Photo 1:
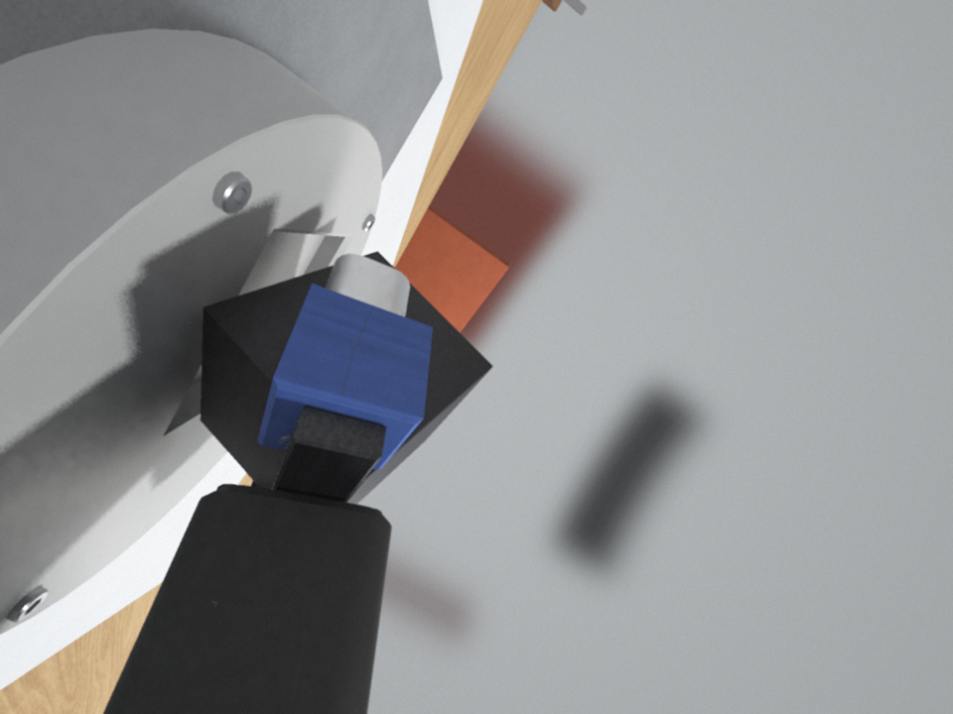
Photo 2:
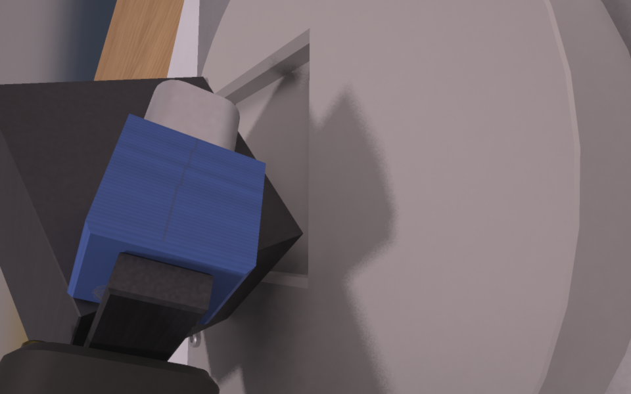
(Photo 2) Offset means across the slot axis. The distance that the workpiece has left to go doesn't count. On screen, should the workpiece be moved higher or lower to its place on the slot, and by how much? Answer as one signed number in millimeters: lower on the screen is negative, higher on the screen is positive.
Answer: +10.4 mm

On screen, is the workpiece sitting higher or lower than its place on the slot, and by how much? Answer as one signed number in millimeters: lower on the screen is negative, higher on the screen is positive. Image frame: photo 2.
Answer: -10.4 mm

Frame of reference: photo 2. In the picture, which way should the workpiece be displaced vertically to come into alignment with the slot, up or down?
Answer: Up

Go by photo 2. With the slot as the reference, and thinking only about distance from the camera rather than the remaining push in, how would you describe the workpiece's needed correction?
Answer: Closer to the camera

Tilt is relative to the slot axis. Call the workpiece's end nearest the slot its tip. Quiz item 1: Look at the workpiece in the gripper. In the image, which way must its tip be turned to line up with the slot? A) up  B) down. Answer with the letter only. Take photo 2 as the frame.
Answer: B

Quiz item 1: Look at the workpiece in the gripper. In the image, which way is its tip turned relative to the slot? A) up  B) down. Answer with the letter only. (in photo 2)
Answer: A

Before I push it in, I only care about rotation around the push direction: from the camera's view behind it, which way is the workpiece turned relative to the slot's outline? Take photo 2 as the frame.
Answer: Counterclockwise

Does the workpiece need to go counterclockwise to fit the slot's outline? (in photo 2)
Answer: No

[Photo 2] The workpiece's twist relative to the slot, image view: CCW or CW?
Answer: CCW

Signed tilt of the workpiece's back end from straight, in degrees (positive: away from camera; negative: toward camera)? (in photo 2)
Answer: -10°

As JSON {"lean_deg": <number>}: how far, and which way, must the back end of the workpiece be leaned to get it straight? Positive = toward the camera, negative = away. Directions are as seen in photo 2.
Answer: {"lean_deg": -10}
